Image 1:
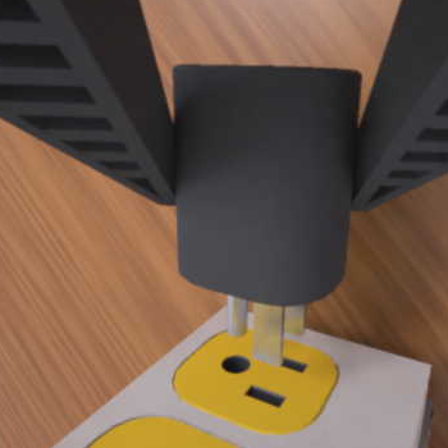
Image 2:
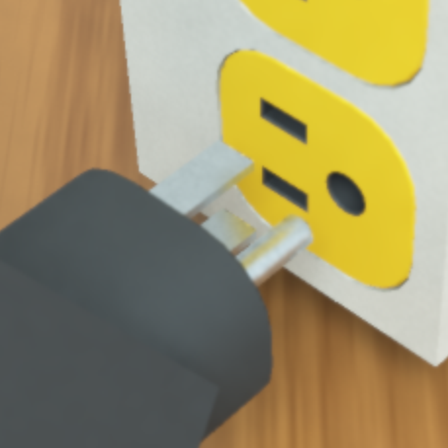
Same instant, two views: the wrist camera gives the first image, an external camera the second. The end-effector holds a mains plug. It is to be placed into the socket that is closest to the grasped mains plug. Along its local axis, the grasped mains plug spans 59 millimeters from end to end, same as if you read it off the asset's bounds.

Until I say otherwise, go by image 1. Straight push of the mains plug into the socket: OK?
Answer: Yes. It's lined up and straight, so push it straight in.
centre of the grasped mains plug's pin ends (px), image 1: [259, 339]
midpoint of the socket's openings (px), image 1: [257, 371]
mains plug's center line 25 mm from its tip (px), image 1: [262, 236]
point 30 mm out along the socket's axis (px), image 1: [261, 251]
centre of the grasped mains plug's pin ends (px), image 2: [268, 206]
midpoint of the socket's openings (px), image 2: [312, 173]
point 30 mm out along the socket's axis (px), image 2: [152, 298]
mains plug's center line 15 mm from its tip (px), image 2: [188, 269]
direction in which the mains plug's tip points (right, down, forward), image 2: [0.67, -0.56, 0.50]
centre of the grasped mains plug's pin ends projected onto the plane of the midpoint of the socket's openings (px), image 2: [311, 172]
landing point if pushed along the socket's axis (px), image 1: [258, 372]
